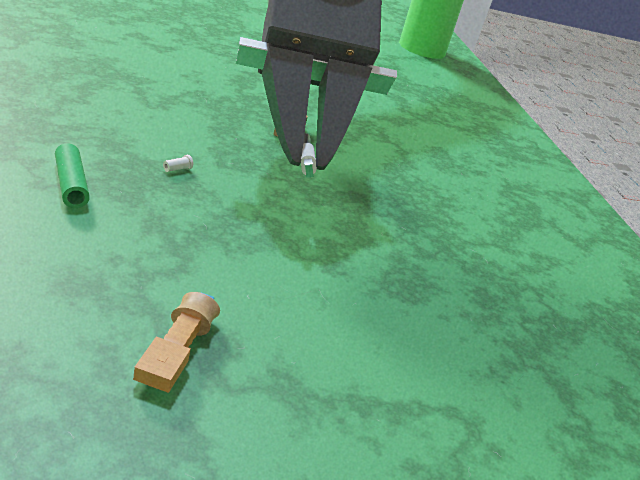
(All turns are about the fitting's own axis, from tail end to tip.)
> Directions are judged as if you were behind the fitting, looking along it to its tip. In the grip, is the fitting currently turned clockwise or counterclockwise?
clockwise
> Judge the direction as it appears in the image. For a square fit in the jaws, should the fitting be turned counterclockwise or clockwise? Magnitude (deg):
18.1 degrees clockwise
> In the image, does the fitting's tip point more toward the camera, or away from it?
toward
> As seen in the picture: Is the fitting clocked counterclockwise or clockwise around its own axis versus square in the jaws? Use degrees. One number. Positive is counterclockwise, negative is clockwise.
18.1
